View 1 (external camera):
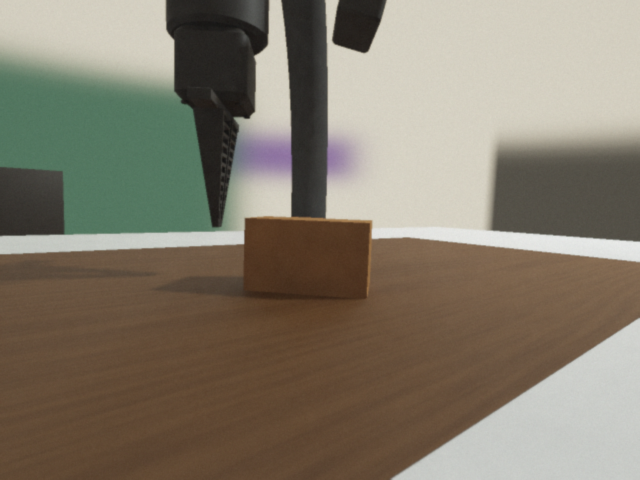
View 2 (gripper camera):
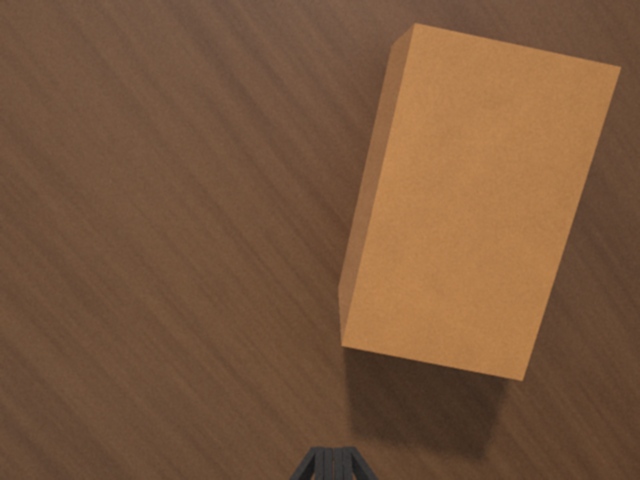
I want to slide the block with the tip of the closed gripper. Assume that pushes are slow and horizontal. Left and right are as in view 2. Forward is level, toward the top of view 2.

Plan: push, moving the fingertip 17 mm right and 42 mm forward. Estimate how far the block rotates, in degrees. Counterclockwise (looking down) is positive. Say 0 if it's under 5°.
0
